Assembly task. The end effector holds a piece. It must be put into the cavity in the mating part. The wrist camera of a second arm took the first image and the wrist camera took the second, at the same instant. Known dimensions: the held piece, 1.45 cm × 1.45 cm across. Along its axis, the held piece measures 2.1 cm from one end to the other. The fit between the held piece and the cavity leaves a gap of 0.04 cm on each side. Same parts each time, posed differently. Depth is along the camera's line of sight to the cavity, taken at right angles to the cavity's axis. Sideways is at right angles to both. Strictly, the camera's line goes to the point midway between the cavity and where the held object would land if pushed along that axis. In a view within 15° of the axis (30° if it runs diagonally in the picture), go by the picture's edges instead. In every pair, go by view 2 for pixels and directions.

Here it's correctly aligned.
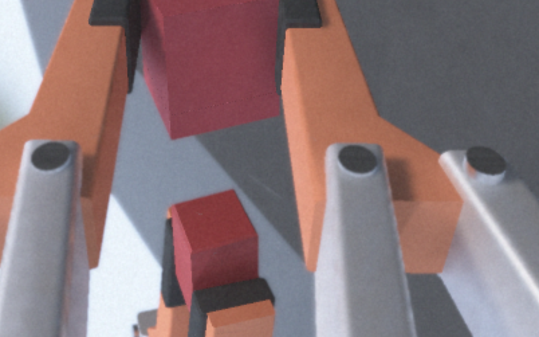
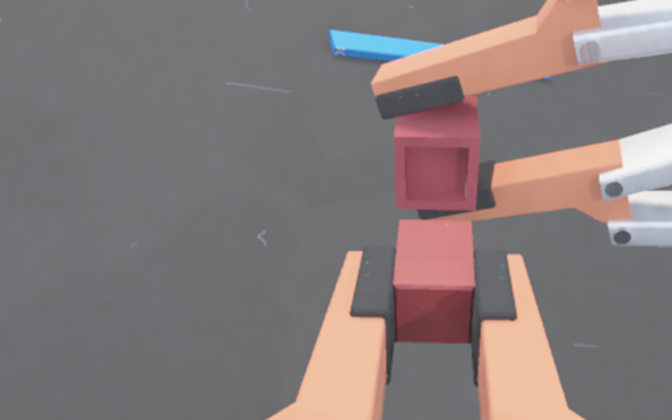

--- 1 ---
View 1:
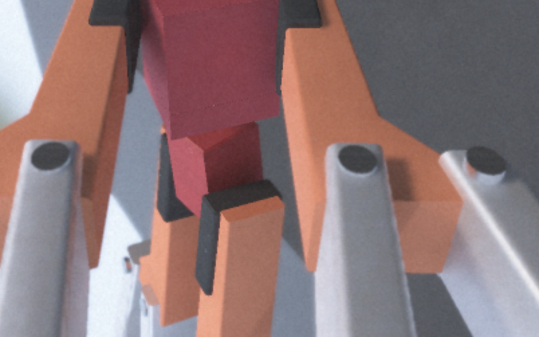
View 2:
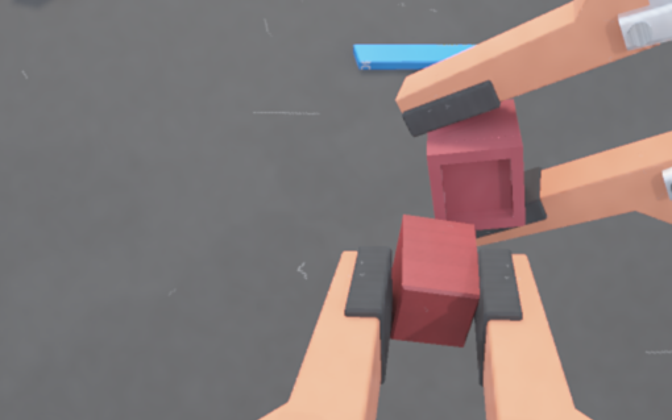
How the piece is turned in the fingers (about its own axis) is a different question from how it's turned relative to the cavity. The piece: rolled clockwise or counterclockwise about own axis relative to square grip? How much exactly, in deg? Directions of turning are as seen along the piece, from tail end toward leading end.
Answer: 10° clockwise
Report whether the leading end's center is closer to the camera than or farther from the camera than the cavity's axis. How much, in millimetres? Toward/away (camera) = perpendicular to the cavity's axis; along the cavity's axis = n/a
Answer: 4.1 mm farther
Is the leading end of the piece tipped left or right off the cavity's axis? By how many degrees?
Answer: 2° left
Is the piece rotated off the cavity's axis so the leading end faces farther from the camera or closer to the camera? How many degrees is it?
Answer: 4° closer
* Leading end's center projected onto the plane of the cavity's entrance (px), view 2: [432, 208]

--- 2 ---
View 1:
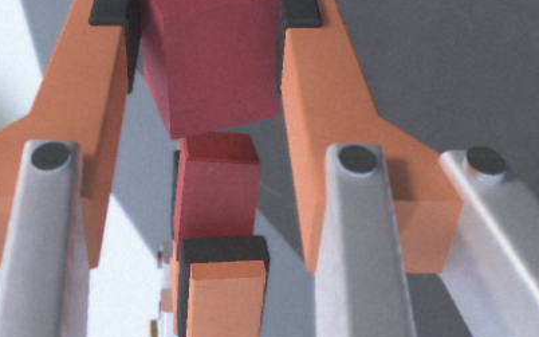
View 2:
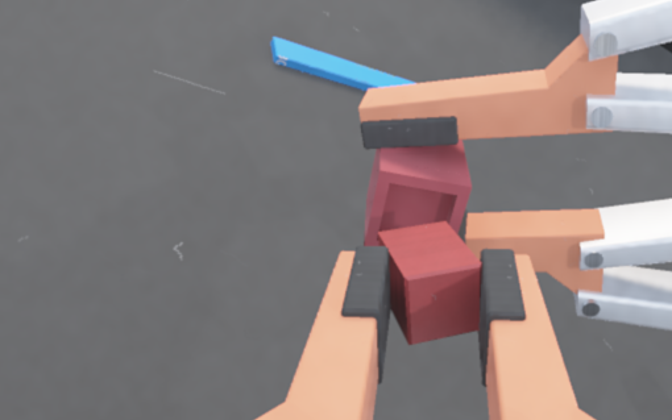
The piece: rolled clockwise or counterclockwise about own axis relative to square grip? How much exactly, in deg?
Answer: 3° counterclockwise
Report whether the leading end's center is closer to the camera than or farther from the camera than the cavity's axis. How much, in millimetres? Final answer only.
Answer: 1.9 mm farther
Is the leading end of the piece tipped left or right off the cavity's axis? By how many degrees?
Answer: 15° left
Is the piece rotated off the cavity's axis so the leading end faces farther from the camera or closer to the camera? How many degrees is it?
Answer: 9° farther
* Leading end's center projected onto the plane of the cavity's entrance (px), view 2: [411, 225]

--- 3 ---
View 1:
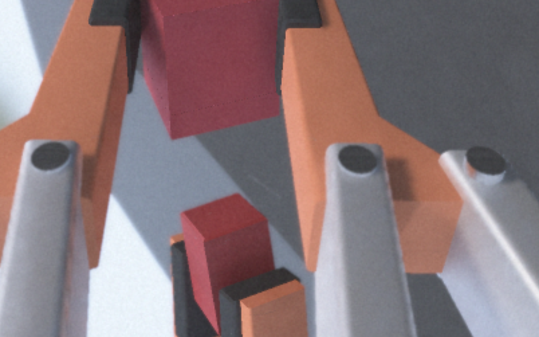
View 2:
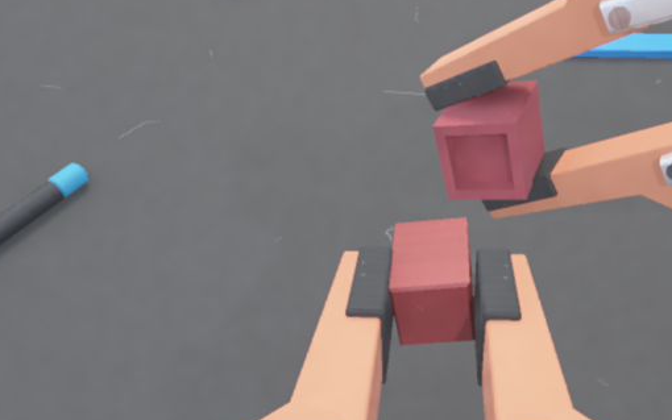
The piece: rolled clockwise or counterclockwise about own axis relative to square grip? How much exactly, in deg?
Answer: 7° counterclockwise
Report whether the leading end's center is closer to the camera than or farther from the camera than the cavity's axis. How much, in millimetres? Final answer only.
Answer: 3.1 mm farther
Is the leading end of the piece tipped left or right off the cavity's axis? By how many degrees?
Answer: 16° left
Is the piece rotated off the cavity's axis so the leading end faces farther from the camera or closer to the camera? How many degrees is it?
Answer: 8° farther
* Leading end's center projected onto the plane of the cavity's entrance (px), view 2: [474, 172]
